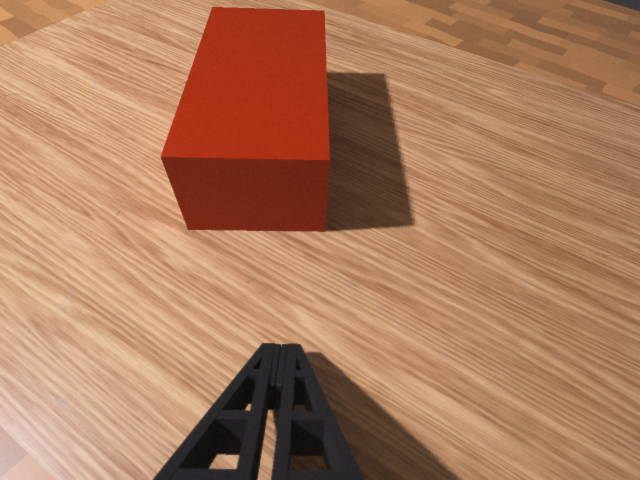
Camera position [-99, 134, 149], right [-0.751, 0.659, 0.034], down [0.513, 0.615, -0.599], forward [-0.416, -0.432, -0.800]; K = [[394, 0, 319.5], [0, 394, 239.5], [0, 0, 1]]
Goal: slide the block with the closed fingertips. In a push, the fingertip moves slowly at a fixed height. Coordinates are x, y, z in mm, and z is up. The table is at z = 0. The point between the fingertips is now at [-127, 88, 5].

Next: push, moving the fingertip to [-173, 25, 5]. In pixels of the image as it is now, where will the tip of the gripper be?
[276, 201]

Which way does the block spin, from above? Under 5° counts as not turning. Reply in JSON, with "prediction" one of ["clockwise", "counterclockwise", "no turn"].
{"prediction": "no turn"}
